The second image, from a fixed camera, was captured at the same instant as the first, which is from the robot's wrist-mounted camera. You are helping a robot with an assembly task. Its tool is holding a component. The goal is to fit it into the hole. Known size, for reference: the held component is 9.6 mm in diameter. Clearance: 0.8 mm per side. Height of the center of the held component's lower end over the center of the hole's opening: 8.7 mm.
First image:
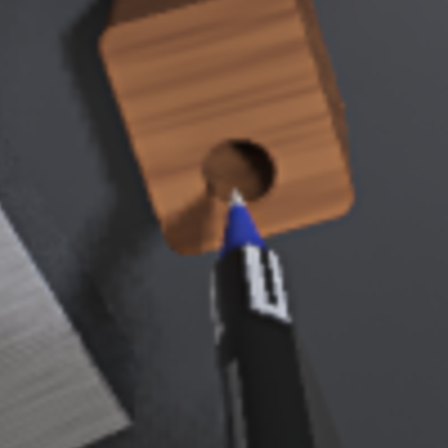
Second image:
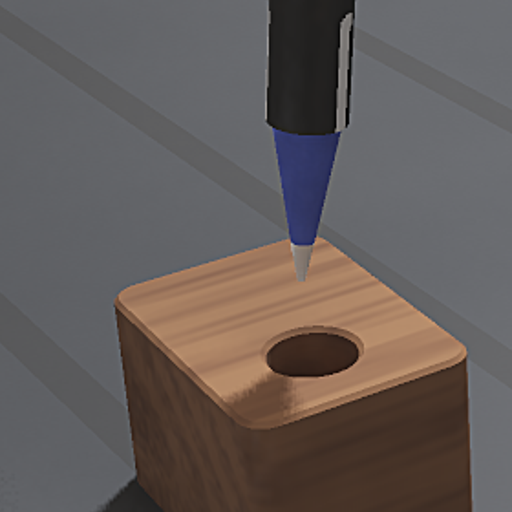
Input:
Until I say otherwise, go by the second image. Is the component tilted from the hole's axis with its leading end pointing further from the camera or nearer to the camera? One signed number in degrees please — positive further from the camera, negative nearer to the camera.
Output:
-1
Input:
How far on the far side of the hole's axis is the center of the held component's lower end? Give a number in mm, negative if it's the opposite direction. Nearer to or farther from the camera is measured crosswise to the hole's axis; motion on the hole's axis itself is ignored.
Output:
2.0
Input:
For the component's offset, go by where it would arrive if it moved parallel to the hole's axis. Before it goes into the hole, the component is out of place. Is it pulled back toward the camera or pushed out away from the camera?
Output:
Pushed out
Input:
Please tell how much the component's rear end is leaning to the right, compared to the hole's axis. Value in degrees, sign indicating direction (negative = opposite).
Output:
6
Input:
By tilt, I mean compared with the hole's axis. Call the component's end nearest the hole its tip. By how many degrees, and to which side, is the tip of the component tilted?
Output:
6° to the left
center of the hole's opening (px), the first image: [238, 174]
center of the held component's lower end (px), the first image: [234, 193]
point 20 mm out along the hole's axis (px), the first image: [234, 251]
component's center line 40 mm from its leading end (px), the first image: [260, 377]
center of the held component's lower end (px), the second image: [301, 280]
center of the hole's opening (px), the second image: [312, 351]
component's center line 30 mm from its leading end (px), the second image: [310, 41]
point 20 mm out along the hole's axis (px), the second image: [300, 201]
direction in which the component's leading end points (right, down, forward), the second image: [-0.08, 0.89, 0.44]
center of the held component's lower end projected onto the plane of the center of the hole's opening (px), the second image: [306, 343]
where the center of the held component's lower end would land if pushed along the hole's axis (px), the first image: [236, 162]
